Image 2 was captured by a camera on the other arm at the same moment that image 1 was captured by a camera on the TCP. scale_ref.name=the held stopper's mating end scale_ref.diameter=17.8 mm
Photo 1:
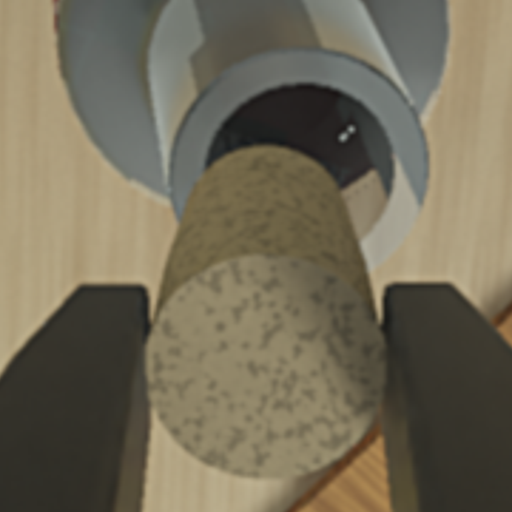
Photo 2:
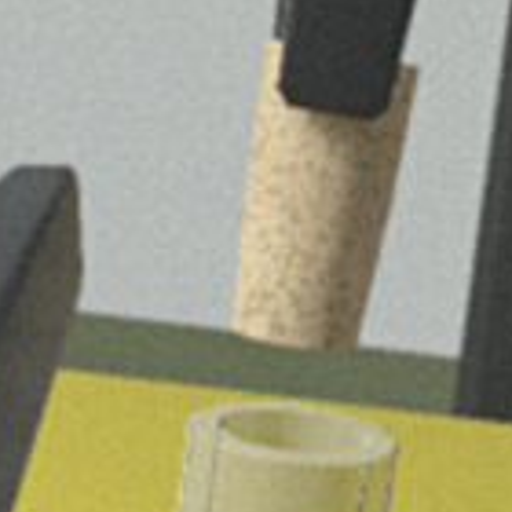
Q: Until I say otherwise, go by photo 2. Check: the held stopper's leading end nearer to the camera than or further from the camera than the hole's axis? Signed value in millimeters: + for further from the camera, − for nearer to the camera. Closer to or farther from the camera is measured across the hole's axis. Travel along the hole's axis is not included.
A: +4.2
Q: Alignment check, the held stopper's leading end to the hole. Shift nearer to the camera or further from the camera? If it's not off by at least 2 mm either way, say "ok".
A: nearer
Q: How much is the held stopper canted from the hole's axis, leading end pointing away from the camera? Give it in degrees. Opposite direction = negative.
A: -6
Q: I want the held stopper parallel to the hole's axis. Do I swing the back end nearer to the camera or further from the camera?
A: nearer
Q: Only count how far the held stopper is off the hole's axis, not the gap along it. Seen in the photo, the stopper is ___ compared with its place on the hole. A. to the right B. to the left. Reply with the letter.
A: B
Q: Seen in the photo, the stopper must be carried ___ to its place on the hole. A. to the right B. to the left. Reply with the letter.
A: A
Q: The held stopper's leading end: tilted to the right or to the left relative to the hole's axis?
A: left
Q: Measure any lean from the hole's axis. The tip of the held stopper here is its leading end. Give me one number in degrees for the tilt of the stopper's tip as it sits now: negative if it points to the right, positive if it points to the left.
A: +2°
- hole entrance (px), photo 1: (299, 174)
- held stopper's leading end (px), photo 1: (265, 226)
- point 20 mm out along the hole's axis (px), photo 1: (324, 252)
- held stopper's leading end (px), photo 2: (294, 338)
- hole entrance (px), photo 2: (294, 430)
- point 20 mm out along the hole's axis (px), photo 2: (316, 267)
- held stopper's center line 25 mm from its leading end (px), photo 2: (329, 135)
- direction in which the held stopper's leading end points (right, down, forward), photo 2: [-0.17, 0.98, 0.03]
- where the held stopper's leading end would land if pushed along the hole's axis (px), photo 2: (283, 419)
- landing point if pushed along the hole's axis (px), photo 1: (255, 187)
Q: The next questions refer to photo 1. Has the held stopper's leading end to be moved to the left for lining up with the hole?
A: no
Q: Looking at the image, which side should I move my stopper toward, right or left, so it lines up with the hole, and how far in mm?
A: Right, 4.4 mm
